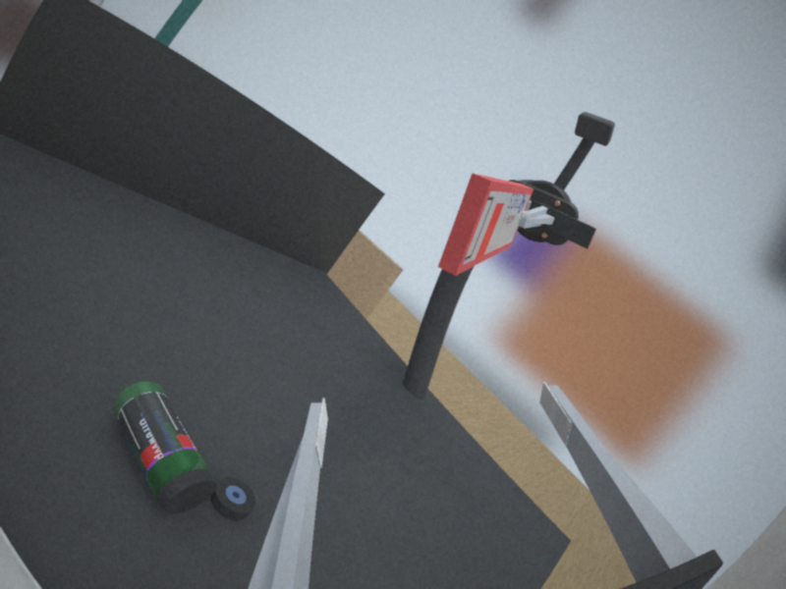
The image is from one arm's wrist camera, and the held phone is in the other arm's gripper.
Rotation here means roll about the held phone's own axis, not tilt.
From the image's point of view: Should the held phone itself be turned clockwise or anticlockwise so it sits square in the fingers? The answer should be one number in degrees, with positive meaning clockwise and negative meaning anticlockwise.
0
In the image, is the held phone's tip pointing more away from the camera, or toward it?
toward
